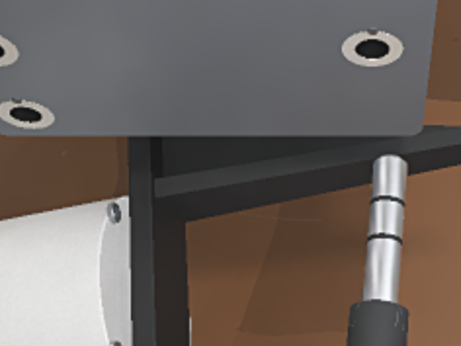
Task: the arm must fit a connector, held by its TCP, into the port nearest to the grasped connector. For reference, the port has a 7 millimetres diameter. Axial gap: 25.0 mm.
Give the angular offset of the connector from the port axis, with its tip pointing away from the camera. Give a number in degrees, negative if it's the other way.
1
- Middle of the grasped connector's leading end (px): (390, 160)
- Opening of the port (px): (372, 49)
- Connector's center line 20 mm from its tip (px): (383, 258)
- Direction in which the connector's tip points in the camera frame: [0.08, -0.90, 0.43]
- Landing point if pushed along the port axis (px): (389, 48)
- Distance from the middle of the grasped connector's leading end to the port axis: 3.3 mm
